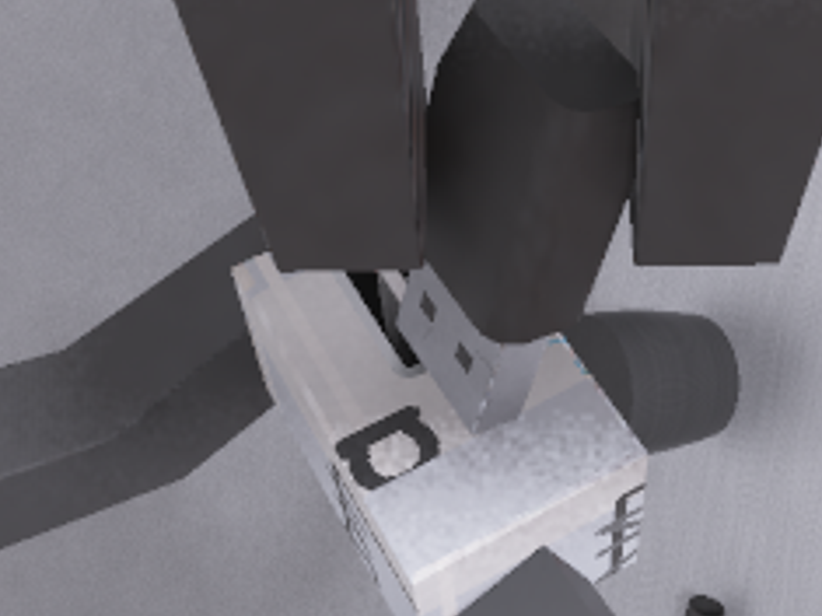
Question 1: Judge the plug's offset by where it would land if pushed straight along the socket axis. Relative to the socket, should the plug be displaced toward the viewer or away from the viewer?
Away from the viewer
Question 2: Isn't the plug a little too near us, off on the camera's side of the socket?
Yes
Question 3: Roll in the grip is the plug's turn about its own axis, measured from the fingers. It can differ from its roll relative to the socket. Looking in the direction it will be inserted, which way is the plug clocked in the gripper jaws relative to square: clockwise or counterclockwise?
Counterclockwise
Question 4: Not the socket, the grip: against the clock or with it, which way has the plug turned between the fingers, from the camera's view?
against
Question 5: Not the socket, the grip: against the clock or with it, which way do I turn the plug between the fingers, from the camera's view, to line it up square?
with
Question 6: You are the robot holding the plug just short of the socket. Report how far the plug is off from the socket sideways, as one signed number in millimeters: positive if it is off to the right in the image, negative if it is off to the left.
+3.9 mm
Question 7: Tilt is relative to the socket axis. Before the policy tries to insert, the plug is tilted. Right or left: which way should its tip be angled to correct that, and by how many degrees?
Right, 15 degrees
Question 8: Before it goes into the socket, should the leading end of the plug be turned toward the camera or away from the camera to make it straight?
away
